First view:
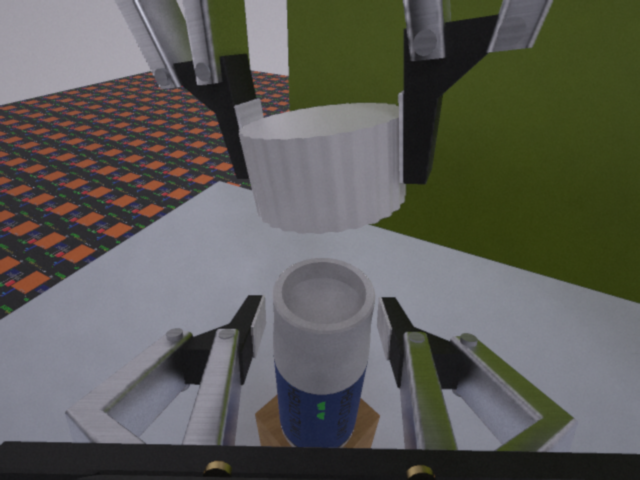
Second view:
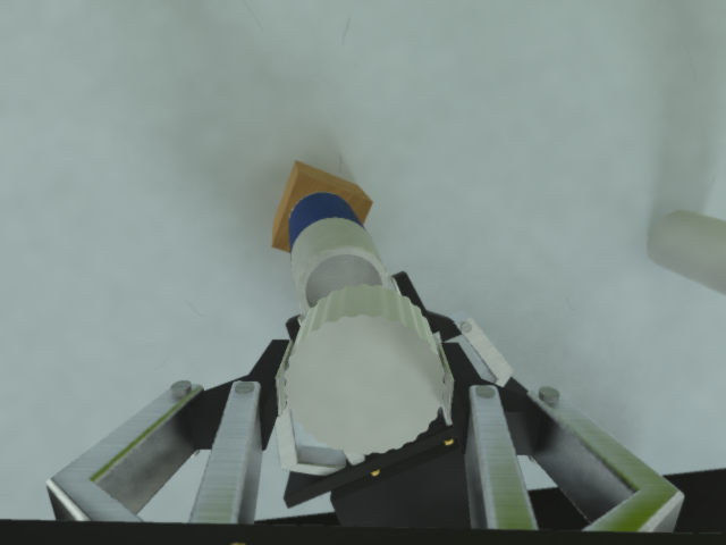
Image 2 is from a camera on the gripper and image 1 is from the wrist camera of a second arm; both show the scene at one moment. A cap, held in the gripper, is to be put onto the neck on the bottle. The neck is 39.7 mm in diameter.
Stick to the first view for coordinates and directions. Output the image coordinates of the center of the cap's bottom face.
[330, 198]
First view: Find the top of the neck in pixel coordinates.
[324, 290]
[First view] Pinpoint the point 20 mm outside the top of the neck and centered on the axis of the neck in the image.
[326, 250]
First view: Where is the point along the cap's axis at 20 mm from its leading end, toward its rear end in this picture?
[322, 131]
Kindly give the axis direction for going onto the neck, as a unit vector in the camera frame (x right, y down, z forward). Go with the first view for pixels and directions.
[-0.03, 0.79, 0.61]
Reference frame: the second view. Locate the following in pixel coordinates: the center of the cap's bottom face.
[365, 347]
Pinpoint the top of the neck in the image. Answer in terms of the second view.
[344, 290]
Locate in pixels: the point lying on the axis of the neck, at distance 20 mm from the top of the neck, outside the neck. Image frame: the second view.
[351, 313]
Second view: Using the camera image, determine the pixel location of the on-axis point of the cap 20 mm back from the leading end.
[364, 381]
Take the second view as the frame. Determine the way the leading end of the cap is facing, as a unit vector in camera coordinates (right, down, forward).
[0.01, -0.31, 0.95]
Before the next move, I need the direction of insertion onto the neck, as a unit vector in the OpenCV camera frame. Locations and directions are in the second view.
[-0.18, -0.38, 0.91]
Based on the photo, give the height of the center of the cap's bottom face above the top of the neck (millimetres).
41.8 mm
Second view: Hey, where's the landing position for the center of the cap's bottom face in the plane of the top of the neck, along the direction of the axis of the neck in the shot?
[346, 293]
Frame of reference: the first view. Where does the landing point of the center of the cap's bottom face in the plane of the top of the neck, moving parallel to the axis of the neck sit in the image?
[325, 293]
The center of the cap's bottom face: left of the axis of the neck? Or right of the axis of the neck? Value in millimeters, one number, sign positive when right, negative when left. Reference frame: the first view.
0.4
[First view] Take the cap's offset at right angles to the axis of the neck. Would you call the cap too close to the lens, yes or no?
Yes
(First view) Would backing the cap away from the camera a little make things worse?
No
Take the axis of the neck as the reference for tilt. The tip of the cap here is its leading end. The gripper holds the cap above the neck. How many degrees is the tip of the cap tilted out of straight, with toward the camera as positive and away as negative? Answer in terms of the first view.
+8°
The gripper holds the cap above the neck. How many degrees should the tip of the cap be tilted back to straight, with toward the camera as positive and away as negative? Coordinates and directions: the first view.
-8°
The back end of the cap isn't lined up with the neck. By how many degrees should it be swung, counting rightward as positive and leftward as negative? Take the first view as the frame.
+9°
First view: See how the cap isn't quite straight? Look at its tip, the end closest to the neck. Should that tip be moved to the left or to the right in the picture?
Left
